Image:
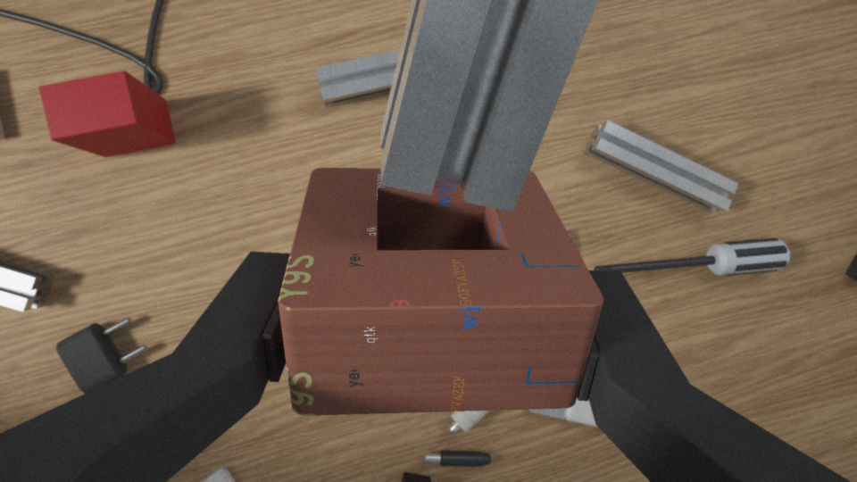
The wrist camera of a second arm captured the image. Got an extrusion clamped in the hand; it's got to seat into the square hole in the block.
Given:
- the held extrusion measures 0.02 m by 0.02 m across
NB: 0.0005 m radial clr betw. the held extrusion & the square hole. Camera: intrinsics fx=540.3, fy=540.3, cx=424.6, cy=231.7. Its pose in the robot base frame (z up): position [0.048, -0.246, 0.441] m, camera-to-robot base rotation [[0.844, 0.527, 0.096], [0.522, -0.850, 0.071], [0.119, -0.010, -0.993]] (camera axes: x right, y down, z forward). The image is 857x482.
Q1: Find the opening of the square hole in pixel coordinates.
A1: [438, 216]

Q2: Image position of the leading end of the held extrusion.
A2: [442, 168]

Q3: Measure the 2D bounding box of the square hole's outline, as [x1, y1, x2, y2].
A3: [376, 188, 509, 250]

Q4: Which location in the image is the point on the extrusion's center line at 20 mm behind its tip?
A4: [480, 43]

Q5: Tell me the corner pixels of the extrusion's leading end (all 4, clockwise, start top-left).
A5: [380, 131], [490, 155], [512, 212], [380, 185]

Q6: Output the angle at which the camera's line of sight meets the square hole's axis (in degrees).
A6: 60°

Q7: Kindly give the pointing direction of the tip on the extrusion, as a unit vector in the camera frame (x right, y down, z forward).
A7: [-0.26, 0.82, 0.51]

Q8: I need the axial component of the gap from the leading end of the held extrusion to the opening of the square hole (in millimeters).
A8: 10.2 mm

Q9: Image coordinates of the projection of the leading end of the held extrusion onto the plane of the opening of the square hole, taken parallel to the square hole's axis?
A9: [438, 223]

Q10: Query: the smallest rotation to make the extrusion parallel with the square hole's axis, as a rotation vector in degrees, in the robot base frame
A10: [3, -6, 11]

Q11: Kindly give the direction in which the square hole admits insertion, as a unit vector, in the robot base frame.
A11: [0.46, -0.71, -0.53]

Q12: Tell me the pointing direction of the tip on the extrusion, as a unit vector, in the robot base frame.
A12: [0.26, -0.80, -0.54]

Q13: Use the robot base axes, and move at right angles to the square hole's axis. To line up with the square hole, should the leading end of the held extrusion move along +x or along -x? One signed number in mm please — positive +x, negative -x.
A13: -0.5

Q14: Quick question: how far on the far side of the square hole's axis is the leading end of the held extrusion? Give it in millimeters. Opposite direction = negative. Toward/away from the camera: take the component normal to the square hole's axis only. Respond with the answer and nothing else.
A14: -2.4

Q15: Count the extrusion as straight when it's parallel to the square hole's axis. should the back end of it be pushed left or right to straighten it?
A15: left
